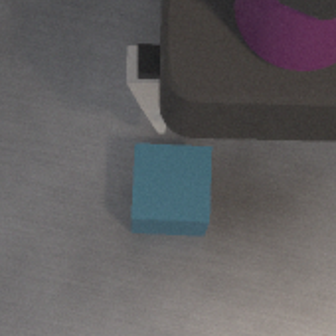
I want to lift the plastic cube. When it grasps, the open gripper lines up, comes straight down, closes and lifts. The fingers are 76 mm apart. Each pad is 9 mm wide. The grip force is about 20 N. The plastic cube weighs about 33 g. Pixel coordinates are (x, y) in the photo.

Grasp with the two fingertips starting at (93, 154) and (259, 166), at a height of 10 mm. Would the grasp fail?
No.
